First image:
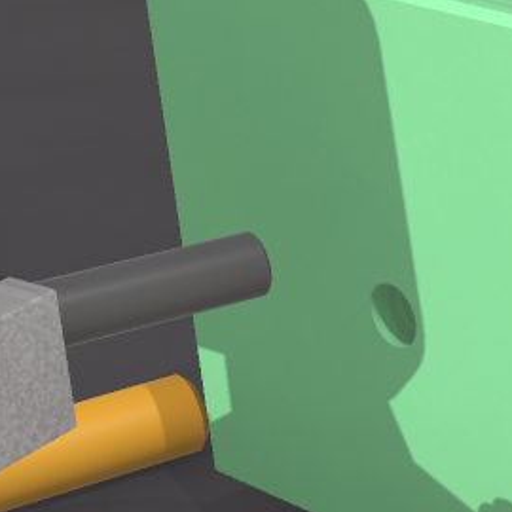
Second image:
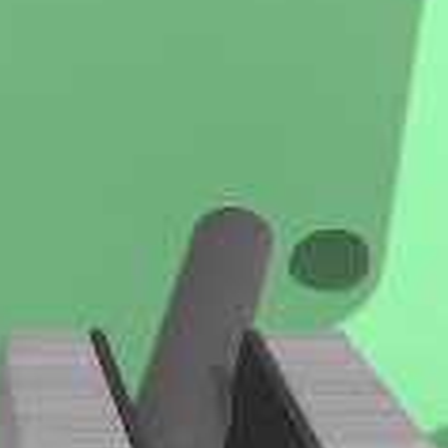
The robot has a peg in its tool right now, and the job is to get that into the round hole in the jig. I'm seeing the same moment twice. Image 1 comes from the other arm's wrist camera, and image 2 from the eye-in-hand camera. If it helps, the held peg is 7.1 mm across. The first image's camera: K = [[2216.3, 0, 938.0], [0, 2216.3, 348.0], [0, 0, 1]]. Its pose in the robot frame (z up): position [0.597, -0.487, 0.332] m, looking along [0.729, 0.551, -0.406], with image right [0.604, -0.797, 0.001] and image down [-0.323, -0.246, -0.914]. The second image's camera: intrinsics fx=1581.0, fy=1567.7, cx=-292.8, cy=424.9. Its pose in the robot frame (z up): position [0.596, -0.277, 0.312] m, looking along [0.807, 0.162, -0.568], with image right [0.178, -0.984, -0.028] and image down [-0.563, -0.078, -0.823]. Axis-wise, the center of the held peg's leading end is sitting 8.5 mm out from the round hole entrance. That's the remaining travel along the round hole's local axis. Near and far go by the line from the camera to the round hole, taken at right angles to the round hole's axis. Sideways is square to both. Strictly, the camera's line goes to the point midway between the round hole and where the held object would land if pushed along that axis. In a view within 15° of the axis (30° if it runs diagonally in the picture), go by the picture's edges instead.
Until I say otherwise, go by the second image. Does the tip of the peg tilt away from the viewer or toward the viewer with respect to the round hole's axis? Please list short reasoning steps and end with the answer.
Tip at (231, 240)
30 mm back along its center line: (179, 416)
If it were straight, that would be at (268, 430)
The difference has a component of 27.0 px toward the viewer
At about 11.11 px/mm, that's 27.0 / 11.11 = 2.4 mm
Its tail end leans asin(2.4 / 30) = 5° that way, so its tip points away from the viewer
Final answer: Away

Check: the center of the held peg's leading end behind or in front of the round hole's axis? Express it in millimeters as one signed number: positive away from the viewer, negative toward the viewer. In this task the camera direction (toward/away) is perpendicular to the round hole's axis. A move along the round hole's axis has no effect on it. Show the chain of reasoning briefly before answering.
The second image: tip at (231, 240), round hole at (329, 263)
The first image: tip at (258, 263), round hole at (393, 315)
Let g be the gap along the axis, d the offset away from the second image's camera, and s the offset to the right in the second image
s ≈ -7.6 mm
In the second image it looks -4.3 mm out along the axis: 0.5 g + 0.87 d + 0.04 s = -4.3
In the first image it looks 10.7 mm out along the axis: 0.82 g + 0.07 d - 0.56 s = 10.7
Solving: g = 8.7 mm, d = -9.6 mm
Final answer: -9.6

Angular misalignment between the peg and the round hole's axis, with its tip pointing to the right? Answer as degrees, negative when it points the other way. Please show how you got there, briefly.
Tip at (231, 240)
30 mm back along its center line: (179, 416)
If it were straight, that would be at (268, 430)
The difference has a component of 82.6 px to the left
At about 14.17 px/mm, that's 82.6 / 14.17 = 5.8 mm
Its tail end leans asin(5.8 / 30) = 11° that way, so its tip points to the right
Final answer: +11
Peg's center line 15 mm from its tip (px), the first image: (118, 297)
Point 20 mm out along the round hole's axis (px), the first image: (236, 378)
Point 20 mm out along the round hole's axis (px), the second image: (362, 376)
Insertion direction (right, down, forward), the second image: [0.18, -0.56, 0.81]
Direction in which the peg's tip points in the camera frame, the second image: [0.38, -0.53, 0.76]
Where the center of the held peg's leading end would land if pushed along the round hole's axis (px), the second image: (223, 198)
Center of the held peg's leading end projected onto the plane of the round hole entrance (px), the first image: (323, 239)
